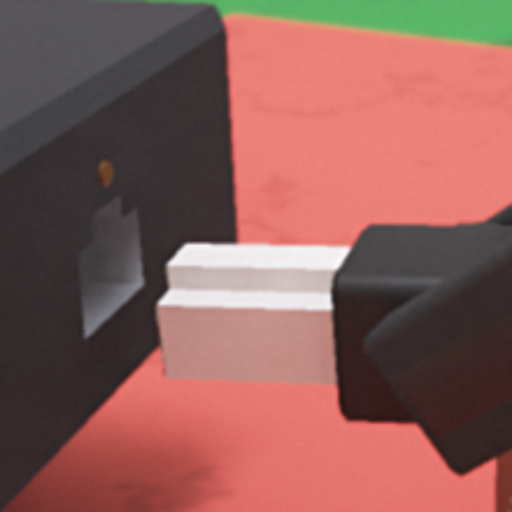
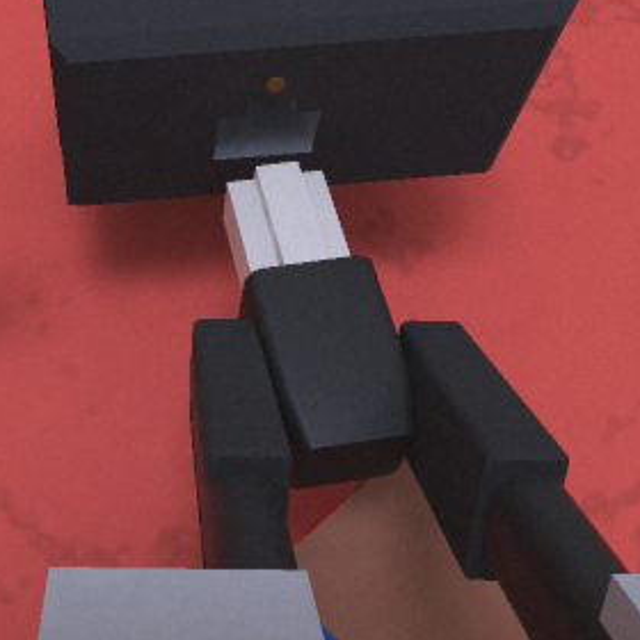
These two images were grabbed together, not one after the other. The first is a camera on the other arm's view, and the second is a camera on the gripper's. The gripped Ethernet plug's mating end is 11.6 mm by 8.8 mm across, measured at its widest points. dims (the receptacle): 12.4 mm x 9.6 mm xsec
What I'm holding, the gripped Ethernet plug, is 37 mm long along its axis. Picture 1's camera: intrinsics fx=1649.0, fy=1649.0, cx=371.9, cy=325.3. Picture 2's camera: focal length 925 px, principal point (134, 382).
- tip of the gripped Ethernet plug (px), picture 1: (180, 315)
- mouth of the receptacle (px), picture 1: (111, 271)
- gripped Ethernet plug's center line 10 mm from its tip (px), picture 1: (294, 318)
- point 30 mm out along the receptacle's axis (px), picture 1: (456, 299)
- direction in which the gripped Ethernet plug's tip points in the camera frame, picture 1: [-0.98, -0.03, 0.21]
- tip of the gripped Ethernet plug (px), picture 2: (270, 193)
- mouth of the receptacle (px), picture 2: (266, 135)
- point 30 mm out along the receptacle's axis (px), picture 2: (311, 349)
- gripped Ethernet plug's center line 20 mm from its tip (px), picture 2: (311, 329)
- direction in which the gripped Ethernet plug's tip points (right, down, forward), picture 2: [-0.16, -0.87, 0.47]
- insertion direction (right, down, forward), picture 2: [-0.10, -0.89, 0.45]
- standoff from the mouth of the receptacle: 6 mm
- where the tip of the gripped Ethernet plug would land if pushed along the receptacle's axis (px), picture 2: (263, 155)
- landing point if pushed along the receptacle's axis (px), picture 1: (115, 309)

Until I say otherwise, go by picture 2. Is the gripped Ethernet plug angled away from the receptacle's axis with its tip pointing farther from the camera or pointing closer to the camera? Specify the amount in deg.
1° farther

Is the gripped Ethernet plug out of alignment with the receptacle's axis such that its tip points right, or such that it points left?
left

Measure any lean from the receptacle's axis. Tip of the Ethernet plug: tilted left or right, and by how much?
Left by 4°

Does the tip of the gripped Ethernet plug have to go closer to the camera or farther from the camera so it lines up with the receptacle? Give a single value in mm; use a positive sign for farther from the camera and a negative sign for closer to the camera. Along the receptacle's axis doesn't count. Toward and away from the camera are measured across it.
-3

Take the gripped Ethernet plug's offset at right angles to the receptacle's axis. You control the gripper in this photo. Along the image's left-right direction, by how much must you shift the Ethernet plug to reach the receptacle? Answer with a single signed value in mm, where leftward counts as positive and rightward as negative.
-1 mm

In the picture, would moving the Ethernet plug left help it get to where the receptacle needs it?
No
